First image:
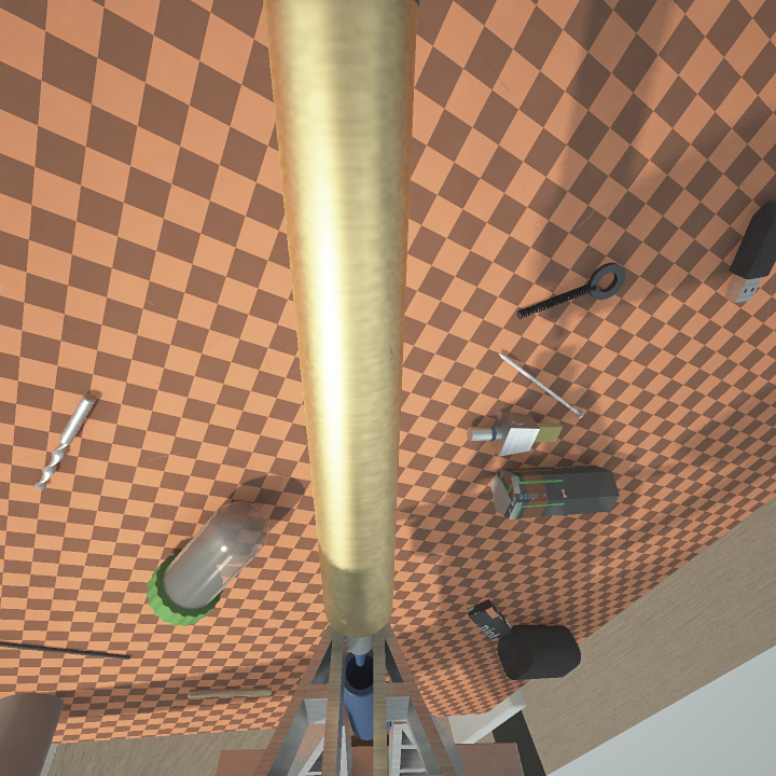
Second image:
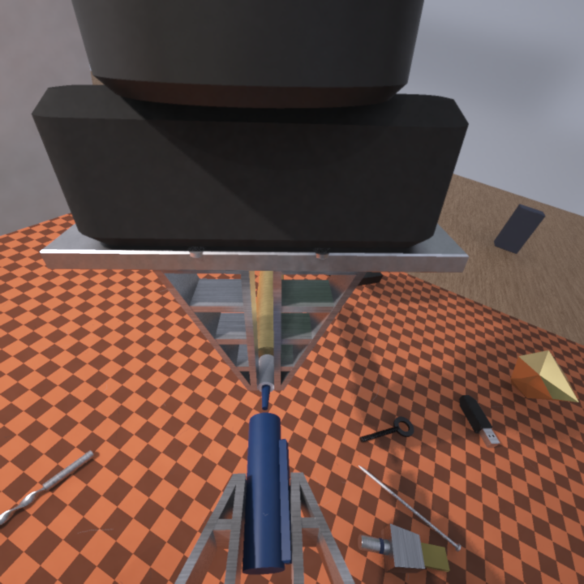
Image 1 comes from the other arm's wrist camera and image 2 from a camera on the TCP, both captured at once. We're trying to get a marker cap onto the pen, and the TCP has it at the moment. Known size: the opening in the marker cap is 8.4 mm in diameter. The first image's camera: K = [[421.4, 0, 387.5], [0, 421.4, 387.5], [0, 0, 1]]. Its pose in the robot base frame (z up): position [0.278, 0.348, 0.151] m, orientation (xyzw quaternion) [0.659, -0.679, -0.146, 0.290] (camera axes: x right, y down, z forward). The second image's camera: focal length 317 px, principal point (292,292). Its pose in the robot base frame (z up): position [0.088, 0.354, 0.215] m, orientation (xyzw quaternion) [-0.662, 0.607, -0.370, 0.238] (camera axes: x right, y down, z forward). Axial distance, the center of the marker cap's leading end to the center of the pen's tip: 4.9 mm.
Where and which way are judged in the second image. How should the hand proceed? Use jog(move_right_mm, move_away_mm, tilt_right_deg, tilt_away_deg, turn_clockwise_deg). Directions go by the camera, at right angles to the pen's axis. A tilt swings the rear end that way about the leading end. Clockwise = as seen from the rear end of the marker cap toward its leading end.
jog(-0.2, 0.0, -2, -8, 0)
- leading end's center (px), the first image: (361,671)
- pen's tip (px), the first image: (360,661)
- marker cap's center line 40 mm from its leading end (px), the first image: (367,715)
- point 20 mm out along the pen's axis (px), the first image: (361,698)
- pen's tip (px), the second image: (265,408)
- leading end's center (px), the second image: (265,419)
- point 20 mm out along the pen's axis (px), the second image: (262,460)
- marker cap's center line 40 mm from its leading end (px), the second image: (263,558)
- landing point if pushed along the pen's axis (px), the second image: (265,408)
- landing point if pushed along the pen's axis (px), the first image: (361,661)

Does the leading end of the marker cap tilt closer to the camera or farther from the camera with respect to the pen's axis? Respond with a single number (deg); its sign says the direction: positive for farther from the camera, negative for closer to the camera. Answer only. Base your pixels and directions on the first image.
-7.6

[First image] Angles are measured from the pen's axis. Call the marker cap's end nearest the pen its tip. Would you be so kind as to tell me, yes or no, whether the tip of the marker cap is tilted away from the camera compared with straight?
No
